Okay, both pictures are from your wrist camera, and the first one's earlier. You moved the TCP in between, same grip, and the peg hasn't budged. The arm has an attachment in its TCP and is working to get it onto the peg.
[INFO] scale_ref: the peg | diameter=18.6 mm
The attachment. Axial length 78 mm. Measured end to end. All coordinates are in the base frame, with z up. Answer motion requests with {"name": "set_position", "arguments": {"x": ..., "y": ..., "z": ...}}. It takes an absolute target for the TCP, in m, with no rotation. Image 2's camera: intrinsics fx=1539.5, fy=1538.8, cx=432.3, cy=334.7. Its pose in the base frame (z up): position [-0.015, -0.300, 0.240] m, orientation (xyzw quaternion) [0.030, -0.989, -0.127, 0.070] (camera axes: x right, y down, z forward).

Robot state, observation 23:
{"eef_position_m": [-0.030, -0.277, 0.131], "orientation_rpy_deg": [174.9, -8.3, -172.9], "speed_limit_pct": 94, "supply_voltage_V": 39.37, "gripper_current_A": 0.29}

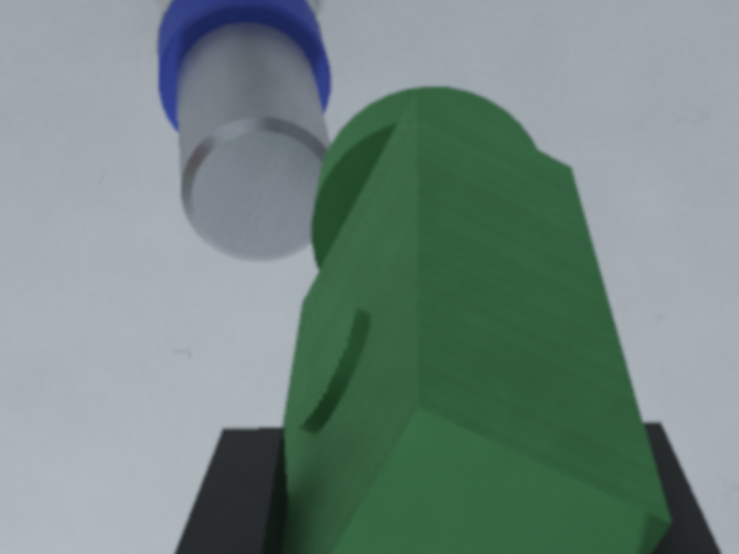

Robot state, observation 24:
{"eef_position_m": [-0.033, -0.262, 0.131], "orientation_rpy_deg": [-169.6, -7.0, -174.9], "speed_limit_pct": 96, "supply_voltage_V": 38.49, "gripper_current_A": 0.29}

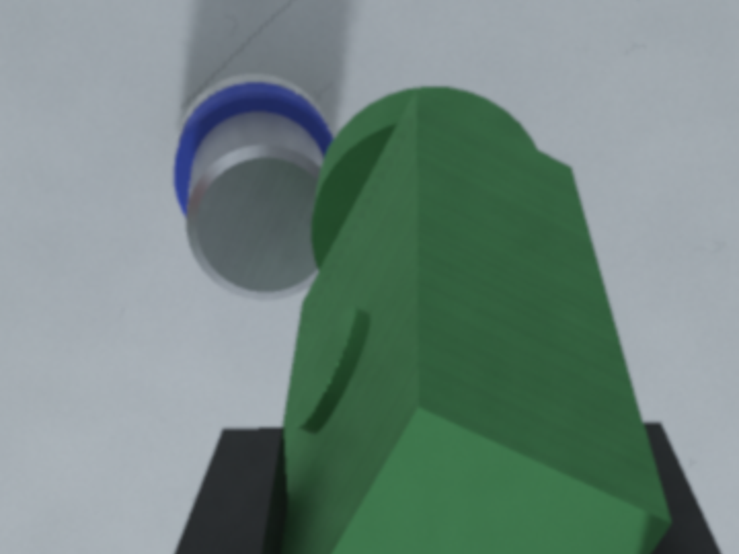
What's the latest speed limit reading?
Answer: 96%
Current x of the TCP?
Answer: -0.033 m
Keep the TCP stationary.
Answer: {"name": "set_position", "arguments": {"x": -0.033, "y": -0.262, "z": 0.131}}
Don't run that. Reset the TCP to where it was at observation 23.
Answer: {"name": "set_position", "arguments": {"x": -0.030, "y": -0.277, "z": 0.131}}
